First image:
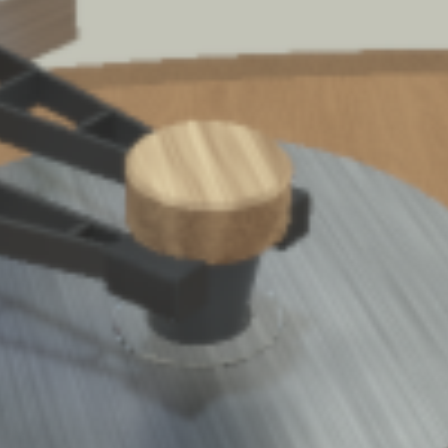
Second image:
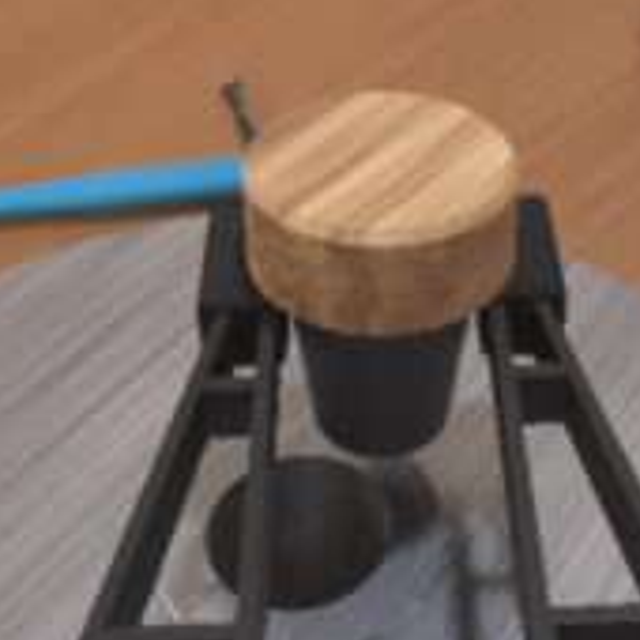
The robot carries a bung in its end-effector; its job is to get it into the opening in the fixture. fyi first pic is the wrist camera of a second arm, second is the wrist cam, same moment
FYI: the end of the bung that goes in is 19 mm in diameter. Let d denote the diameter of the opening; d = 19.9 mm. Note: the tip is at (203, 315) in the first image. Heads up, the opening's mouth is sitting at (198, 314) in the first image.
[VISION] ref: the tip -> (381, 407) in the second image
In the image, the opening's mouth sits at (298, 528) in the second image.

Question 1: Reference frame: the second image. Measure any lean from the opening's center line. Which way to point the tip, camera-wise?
Away from the camera.
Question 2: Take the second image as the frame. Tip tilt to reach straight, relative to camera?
4° away from the camera.
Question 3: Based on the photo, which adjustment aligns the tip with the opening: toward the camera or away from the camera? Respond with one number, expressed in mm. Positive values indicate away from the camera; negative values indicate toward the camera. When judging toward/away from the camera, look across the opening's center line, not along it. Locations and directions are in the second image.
-8.2
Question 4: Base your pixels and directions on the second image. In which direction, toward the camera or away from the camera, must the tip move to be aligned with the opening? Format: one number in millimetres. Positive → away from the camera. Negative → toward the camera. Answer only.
-8.2
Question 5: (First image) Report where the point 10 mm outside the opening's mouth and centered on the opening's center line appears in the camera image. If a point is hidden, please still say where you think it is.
(198, 269)
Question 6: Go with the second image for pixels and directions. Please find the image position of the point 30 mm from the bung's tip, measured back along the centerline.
(381, 176)
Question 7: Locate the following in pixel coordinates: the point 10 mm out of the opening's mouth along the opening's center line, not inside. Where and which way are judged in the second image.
(292, 466)
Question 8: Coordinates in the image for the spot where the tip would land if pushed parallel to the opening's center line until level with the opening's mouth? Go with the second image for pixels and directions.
(383, 460)
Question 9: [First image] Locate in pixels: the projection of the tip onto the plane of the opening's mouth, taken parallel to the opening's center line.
(203, 354)
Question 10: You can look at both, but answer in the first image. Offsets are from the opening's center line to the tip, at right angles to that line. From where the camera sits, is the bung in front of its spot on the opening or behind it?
in front
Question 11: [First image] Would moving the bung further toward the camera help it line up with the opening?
No
